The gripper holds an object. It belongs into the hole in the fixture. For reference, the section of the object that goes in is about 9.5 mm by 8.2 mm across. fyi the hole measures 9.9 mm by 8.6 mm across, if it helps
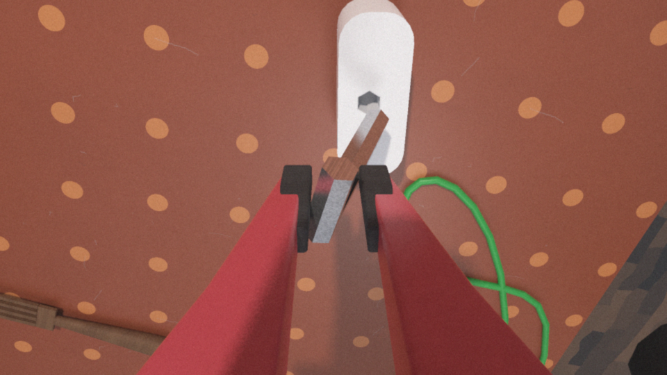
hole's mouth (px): (368, 103)
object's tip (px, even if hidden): (377, 118)
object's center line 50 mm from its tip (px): (330, 204)
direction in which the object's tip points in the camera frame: [0.33, -0.60, 0.73]
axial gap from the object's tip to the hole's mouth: 15 mm
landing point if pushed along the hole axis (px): (373, 103)
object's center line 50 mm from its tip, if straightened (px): (394, 190)
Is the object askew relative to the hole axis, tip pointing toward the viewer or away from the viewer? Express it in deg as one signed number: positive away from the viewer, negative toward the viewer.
-3
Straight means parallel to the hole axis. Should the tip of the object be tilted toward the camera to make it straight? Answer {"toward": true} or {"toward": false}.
{"toward": false}
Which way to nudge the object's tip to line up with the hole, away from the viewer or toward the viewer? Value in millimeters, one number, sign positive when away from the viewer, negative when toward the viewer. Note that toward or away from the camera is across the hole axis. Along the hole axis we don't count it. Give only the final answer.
-1
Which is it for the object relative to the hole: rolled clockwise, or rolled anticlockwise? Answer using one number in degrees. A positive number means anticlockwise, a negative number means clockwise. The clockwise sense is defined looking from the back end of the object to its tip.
-16
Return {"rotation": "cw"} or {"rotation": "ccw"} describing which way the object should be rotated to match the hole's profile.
{"rotation": "ccw"}
